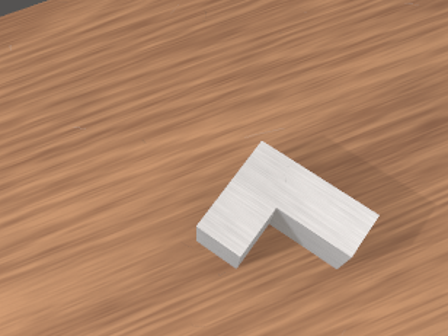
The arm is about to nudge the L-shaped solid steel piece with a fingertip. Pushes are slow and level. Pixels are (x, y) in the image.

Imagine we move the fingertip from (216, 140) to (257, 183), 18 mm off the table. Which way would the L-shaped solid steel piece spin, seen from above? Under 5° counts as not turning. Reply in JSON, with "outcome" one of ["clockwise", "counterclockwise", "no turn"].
{"outcome": "no turn"}
